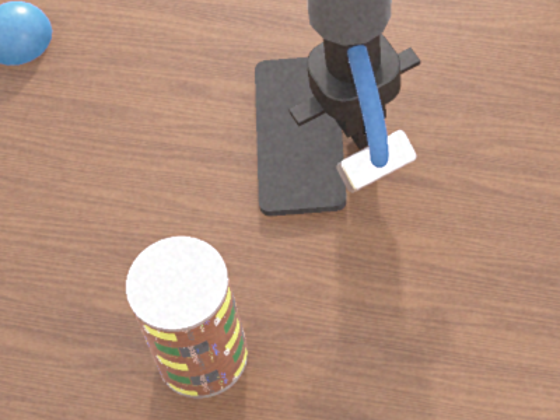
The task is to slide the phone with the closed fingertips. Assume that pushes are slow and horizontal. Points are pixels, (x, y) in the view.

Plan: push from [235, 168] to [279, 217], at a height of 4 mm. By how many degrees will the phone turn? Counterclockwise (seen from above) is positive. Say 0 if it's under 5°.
11
